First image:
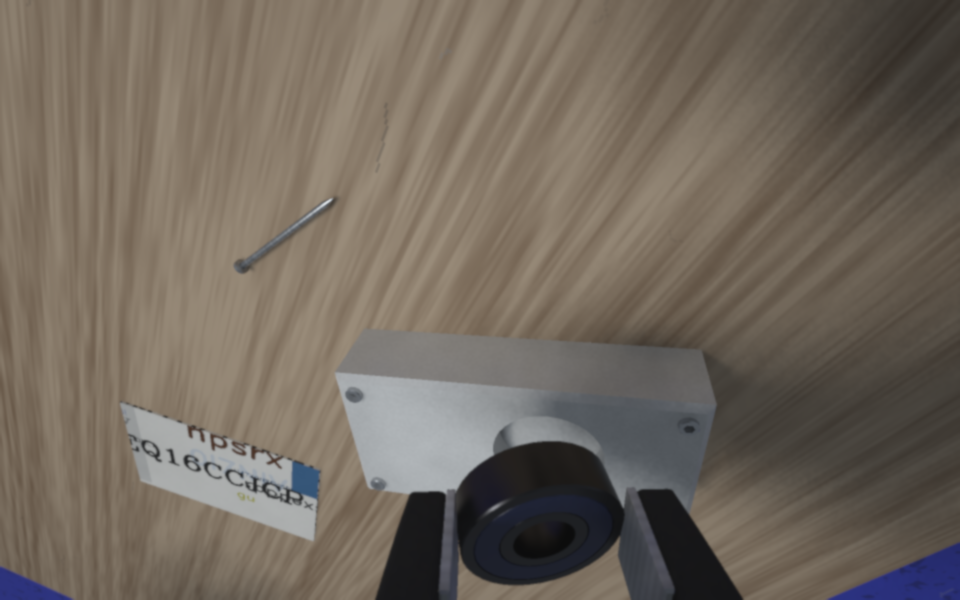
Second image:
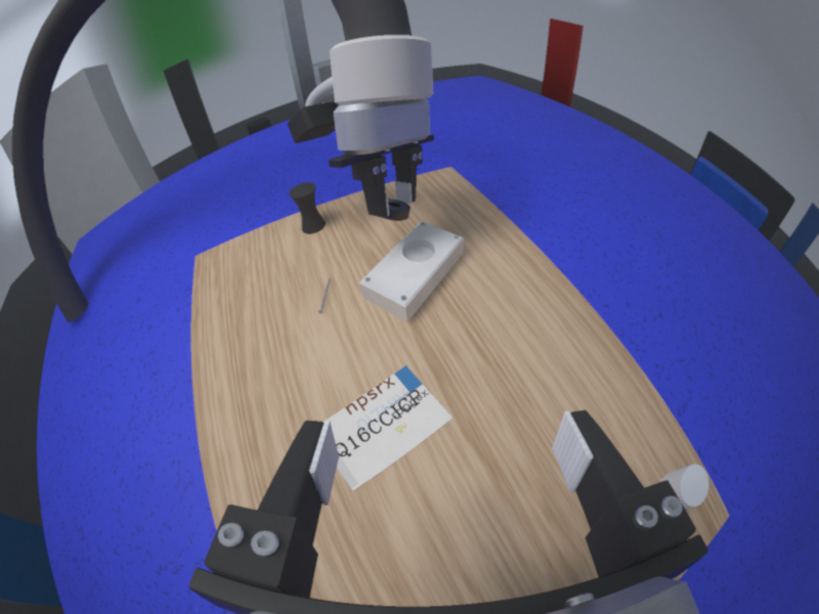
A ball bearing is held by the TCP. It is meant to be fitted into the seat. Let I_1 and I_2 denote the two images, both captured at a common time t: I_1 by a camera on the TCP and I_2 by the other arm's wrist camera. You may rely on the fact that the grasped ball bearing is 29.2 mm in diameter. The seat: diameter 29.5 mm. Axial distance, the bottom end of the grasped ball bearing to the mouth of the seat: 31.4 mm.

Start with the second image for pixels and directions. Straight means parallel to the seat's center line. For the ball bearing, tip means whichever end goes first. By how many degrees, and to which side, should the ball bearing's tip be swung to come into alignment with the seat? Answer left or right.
15 degrees, right

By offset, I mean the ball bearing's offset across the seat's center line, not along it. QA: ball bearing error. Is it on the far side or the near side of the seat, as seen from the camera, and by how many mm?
Far side, 15 mm

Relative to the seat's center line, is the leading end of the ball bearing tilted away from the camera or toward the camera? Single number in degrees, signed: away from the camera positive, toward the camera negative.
-16

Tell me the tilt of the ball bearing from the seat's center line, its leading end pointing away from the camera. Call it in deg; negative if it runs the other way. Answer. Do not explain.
-16
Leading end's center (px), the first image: [530, 494]
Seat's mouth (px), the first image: [547, 456]
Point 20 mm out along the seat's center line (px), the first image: [540, 524]
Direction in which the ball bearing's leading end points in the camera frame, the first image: [-0.16, -0.55, 0.82]
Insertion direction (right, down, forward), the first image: [0.21, -0.53, 0.82]
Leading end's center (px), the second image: [392, 214]
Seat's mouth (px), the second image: [418, 250]
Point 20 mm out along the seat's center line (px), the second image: [417, 233]
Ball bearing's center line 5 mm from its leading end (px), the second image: [393, 208]
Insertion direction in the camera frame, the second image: [0.05, 0.59, 0.81]
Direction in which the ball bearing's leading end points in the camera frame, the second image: [-0.19, 0.78, 0.60]
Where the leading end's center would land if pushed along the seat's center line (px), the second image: [395, 240]
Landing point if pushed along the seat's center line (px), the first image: [545, 382]
